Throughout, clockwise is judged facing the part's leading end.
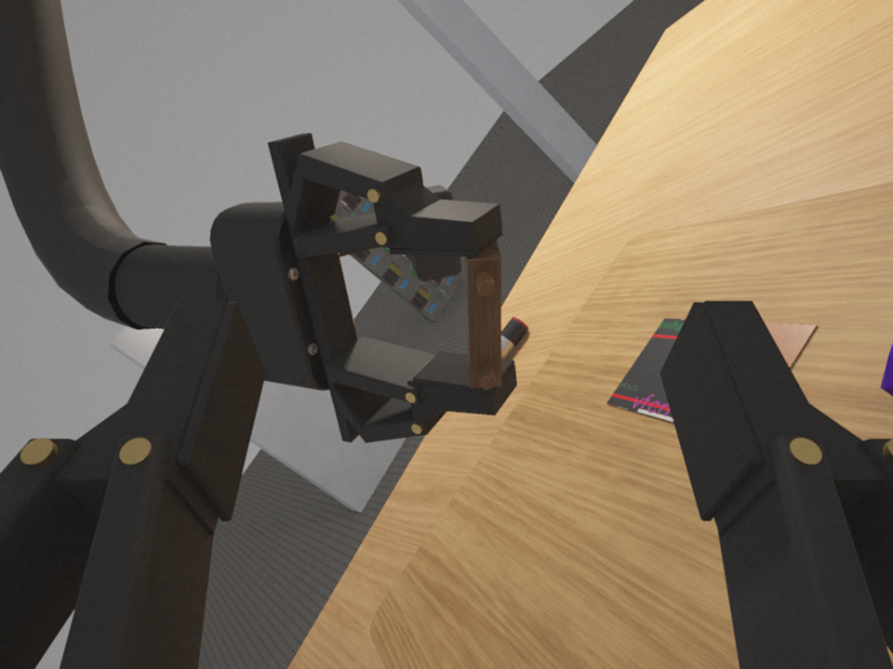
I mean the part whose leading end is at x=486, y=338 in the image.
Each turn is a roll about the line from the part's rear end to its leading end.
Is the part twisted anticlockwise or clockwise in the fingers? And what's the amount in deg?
clockwise, 5°
